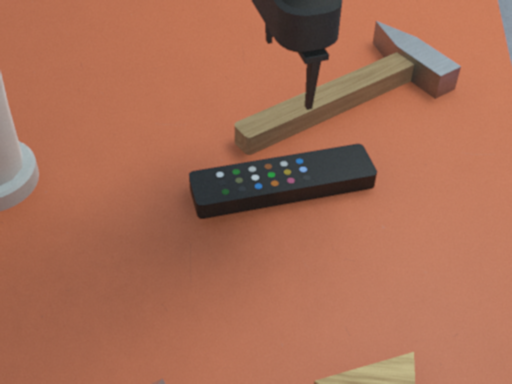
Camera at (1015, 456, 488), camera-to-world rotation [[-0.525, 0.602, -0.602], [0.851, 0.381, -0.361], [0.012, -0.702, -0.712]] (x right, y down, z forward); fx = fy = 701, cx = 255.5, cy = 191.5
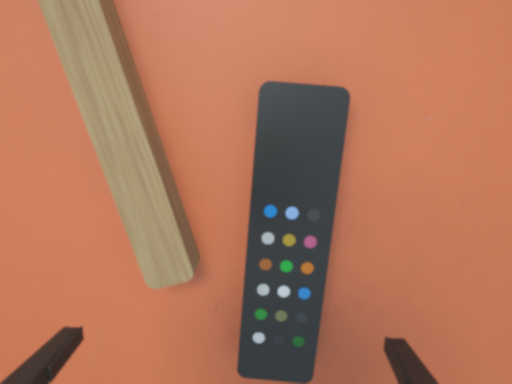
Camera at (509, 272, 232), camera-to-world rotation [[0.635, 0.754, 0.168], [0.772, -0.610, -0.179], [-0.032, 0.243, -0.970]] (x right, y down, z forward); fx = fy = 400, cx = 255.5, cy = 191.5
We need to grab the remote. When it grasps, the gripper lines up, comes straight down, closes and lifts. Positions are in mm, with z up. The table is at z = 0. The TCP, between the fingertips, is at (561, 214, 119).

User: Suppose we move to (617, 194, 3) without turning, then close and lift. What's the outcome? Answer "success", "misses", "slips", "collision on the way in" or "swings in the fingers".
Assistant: success

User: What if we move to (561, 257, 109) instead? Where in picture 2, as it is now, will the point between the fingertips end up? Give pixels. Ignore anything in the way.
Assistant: (336, 248)

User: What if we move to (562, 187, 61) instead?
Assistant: (201, 297)

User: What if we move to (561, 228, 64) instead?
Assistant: (266, 248)
